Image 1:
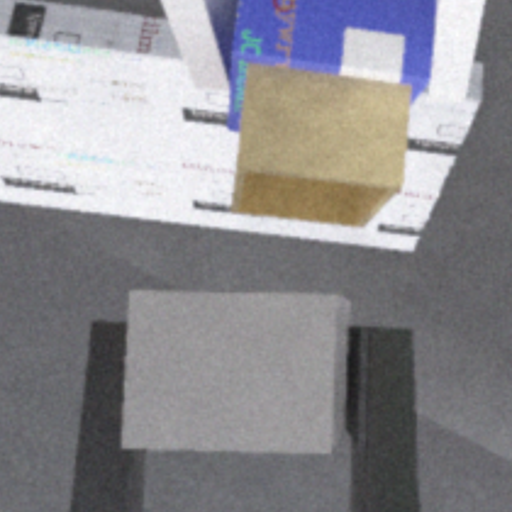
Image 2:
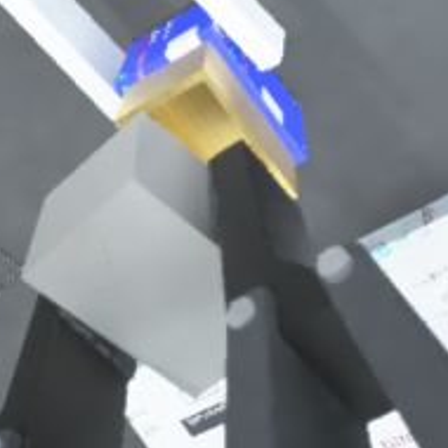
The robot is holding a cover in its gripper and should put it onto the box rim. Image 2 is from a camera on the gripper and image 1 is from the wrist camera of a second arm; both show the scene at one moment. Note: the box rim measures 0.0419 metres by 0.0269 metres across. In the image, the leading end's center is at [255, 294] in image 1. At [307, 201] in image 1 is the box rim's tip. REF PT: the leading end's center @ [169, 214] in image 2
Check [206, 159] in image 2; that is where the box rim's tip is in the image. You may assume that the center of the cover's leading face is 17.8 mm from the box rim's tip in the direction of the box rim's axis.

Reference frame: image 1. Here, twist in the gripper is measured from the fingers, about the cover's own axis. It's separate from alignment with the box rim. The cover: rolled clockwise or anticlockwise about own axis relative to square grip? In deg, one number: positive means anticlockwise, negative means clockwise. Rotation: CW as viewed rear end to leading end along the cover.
9

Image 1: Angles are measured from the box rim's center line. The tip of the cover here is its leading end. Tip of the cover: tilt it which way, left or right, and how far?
4° to the right

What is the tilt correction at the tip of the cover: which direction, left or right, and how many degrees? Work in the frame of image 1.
Right, 4°

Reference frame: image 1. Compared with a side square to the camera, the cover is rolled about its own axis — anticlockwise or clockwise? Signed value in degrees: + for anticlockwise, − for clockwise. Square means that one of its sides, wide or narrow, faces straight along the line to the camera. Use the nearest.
8

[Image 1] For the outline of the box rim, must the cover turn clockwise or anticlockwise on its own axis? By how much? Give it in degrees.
11° clockwise

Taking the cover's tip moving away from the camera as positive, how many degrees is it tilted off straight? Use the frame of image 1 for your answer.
-4°

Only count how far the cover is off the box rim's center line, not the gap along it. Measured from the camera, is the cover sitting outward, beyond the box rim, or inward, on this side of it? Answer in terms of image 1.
Inward

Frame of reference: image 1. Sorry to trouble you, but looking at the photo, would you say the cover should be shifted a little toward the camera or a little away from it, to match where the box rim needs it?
away
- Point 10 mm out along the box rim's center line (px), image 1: [301, 256]
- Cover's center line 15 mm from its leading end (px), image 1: [251, 382]
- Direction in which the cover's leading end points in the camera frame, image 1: [0.02, -0.99, 0.11]
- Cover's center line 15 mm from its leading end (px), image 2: [167, 264]
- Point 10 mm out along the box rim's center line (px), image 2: [203, 183]
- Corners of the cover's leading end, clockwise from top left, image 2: [45, 196], [141, 109], [289, 232], [193, 307]
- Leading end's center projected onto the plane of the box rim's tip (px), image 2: [178, 168]
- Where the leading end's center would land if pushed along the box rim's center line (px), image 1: [266, 194]
